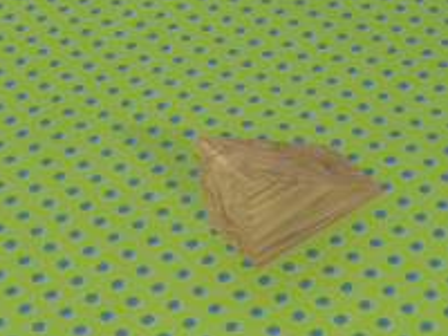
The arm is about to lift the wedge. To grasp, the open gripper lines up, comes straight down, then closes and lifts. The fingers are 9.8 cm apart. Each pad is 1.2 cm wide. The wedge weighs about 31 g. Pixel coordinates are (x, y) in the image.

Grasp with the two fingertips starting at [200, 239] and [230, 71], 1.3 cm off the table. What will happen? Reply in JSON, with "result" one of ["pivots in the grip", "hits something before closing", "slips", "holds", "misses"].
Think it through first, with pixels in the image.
Way in: clear.
The fingers overlap it by 3.2 cm from their tips.
They meet a corner or a slope.
That's too steep for friction to hold.
Answer: {"result": "slips"}
